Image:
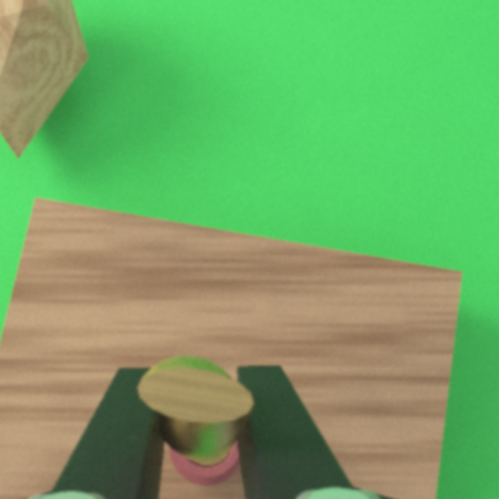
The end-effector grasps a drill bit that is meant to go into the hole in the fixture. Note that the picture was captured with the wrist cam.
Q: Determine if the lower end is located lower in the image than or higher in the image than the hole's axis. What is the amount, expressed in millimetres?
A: Lower, 1 mm

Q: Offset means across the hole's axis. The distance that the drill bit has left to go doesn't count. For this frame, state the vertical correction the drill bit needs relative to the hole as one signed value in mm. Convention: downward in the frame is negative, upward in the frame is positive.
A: +1 mm

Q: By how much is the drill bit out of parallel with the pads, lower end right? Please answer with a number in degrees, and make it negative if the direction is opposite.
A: +1
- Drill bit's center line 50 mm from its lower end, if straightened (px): [209, 423]
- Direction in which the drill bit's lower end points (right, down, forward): [0.04, 0.19, 0.98]

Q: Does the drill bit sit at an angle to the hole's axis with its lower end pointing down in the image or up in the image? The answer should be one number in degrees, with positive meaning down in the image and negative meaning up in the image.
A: -1

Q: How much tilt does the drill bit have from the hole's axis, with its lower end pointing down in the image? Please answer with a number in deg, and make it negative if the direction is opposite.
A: -1
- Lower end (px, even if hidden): [207, 441]
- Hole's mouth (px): [207, 440]

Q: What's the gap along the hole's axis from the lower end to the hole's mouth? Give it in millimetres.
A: Can't tell exactly from nearly end-on: probably 0 to 18 mm. A look from the side would help.

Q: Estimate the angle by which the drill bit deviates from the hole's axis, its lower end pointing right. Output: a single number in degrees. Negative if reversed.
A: +1

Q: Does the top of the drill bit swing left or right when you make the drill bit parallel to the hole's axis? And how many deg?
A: Right, 1 degree
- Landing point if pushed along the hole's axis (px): [207, 444]
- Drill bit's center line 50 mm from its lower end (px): [204, 430]
